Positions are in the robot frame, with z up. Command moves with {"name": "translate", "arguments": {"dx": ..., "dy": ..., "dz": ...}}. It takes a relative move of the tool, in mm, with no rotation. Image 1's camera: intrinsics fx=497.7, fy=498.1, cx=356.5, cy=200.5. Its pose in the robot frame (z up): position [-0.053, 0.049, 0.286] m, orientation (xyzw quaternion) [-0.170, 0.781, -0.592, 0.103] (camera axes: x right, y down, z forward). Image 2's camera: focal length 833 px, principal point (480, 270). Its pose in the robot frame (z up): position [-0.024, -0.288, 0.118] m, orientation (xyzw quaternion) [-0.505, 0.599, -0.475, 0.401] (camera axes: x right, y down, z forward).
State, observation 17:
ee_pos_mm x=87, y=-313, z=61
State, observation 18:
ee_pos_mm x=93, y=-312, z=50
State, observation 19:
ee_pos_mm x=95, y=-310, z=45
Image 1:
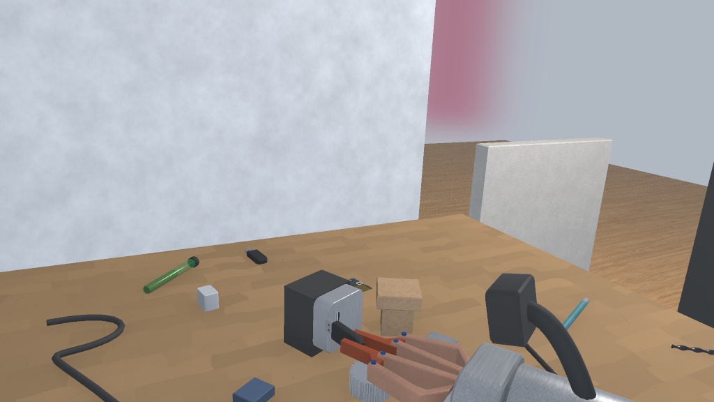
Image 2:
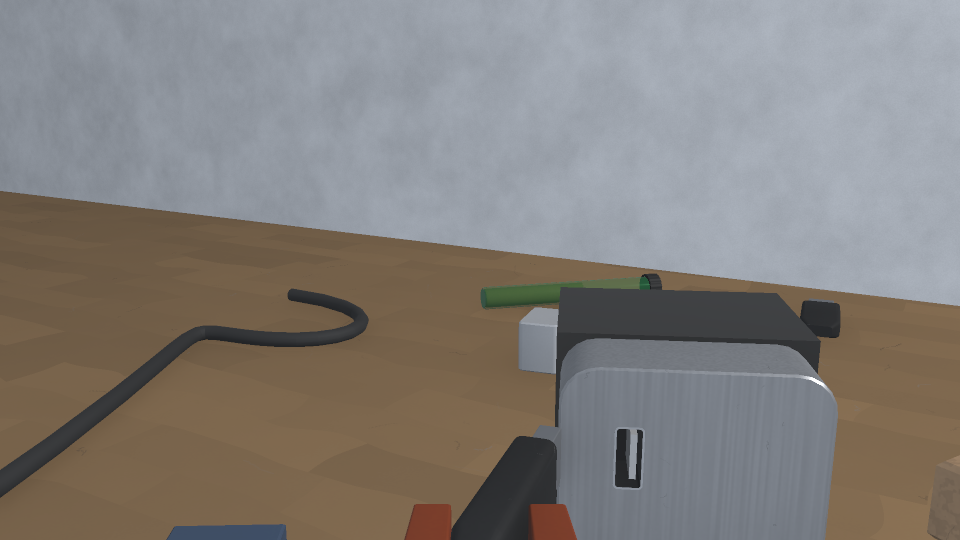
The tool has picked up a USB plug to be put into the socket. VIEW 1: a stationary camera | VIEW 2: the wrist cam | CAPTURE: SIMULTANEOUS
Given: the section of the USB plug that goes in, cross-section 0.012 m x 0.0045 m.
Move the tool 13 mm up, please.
{"name": "translate", "arguments": {"dx": 0, "dy": 0, "dz": 13}}
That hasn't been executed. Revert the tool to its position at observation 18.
{"name": "translate", "arguments": {"dx": -2, "dy": -2, "dz": 5}}
